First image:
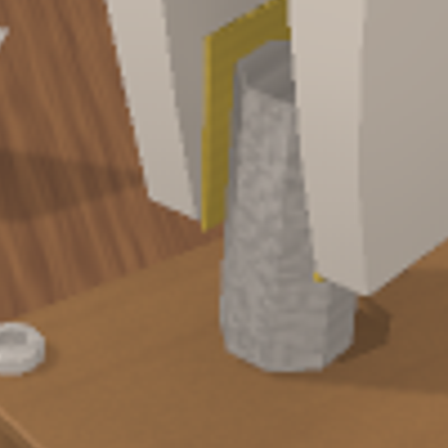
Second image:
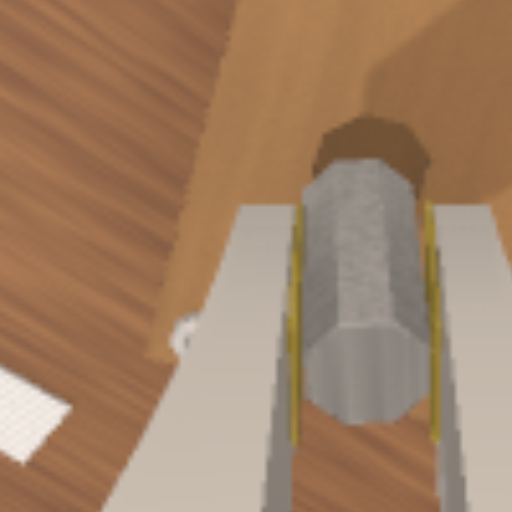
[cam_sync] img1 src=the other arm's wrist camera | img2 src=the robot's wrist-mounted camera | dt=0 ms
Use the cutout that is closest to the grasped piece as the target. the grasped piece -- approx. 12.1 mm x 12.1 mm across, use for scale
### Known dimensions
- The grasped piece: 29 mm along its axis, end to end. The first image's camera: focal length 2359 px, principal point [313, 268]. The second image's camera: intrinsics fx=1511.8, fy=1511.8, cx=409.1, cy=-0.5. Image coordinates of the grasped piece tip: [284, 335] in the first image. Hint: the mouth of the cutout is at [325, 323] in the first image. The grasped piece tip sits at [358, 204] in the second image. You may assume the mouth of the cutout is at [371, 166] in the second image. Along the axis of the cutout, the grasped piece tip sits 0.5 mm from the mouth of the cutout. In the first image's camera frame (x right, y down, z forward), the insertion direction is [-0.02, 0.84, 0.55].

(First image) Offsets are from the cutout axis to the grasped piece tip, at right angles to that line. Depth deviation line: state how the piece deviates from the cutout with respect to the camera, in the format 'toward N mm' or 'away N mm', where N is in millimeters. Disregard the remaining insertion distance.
toward 3.0 mm
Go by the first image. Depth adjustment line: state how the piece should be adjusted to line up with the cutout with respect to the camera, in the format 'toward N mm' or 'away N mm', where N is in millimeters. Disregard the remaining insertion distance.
away 3.0 mm
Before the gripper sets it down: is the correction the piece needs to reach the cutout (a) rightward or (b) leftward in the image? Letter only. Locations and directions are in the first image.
a
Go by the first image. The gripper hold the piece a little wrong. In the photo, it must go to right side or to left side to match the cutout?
Right side
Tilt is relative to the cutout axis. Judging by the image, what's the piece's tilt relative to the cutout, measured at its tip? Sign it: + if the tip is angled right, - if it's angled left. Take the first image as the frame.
-3°
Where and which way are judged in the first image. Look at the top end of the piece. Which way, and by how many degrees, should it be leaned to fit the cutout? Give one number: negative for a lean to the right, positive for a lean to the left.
+3°
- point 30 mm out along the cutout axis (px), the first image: [334, 49]
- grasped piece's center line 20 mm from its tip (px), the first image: [299, 159]
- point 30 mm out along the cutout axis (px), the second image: [367, 339]
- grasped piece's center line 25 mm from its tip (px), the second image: [366, 346]
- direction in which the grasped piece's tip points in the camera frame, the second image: [-0.06, -0.43, 0.90]
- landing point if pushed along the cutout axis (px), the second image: [358, 202]
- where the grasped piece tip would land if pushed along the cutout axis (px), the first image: [284, 339]
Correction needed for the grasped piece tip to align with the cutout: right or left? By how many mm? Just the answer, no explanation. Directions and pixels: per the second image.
right, 1.3 mm
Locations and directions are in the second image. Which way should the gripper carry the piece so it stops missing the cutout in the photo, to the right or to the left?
It should carry it to the right.
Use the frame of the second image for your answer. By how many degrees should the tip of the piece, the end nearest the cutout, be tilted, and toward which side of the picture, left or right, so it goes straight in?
3° to the right
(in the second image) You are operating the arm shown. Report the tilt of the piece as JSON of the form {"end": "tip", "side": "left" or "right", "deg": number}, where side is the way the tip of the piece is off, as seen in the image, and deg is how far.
{"end": "tip", "side": "left", "deg": 3}
